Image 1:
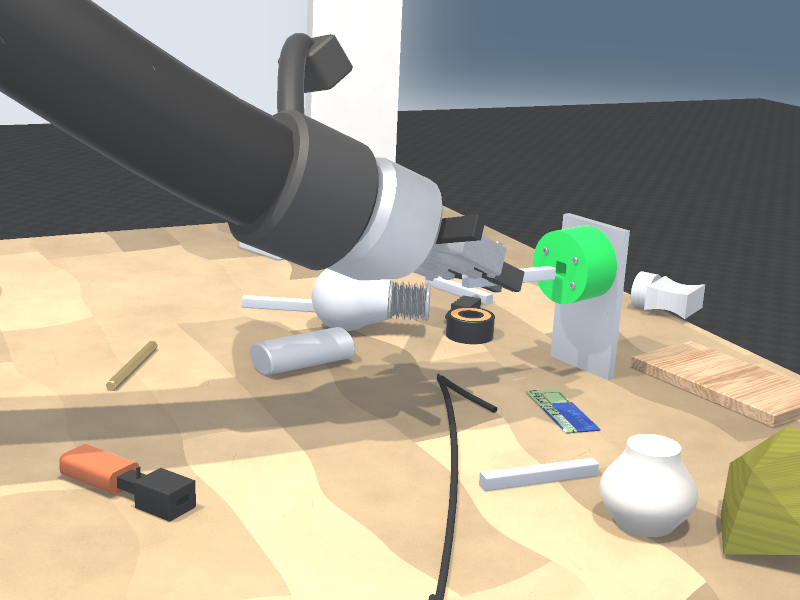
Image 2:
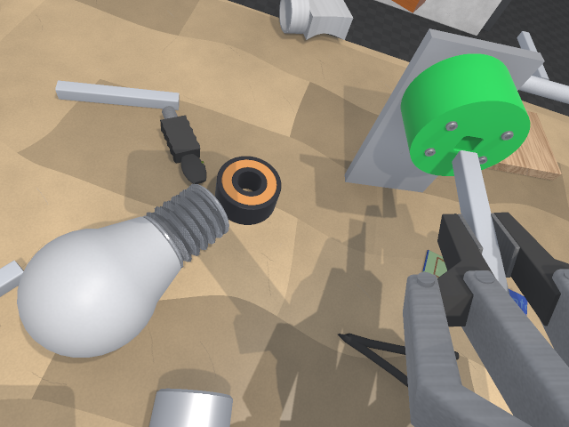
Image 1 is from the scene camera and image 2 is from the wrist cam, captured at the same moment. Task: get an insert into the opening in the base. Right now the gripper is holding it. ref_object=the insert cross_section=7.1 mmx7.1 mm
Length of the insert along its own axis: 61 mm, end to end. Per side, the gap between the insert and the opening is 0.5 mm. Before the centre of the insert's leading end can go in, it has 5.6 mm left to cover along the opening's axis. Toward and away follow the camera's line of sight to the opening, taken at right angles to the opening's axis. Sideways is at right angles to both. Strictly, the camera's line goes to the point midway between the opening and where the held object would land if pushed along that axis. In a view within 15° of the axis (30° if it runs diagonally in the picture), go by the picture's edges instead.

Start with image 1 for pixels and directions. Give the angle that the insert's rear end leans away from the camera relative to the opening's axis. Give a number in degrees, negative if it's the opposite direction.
6
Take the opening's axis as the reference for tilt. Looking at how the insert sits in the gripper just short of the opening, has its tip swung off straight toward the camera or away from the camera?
Its tip has swung 6° toward the camera.
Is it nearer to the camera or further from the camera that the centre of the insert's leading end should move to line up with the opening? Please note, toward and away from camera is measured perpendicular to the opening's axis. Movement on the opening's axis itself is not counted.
Nearer
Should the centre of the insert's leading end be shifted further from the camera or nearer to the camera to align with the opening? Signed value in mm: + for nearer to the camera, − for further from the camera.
2.4
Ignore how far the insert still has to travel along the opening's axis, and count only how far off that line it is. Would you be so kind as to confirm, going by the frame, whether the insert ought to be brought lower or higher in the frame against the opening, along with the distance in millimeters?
Higher, 1.0 mm
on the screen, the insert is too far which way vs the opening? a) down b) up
a
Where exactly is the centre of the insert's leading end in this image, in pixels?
(551, 272)
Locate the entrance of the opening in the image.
(560, 269)
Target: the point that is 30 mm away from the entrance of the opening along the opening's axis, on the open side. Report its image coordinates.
(523, 277)
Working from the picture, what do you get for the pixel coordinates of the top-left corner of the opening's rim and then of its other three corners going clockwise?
(556, 260), (566, 264), (565, 277), (555, 274)
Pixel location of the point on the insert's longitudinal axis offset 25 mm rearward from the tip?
(517, 276)
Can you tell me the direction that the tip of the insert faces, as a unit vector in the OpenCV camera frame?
[0.85, -0.09, 0.52]
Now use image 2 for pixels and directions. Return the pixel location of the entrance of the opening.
(468, 144)
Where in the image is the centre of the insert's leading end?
(464, 158)
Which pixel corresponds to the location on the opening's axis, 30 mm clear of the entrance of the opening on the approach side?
(488, 209)
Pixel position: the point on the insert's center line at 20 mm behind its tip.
(472, 198)
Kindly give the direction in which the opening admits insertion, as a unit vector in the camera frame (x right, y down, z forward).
[0.01, -0.86, 0.51]
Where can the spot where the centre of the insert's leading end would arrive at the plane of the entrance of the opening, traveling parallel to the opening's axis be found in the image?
(461, 147)
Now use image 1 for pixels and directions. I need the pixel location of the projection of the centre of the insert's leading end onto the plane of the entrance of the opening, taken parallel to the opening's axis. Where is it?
(558, 271)
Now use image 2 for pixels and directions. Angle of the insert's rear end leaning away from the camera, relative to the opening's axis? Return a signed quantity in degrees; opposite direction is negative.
-7
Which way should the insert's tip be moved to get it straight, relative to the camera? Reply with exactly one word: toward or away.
toward
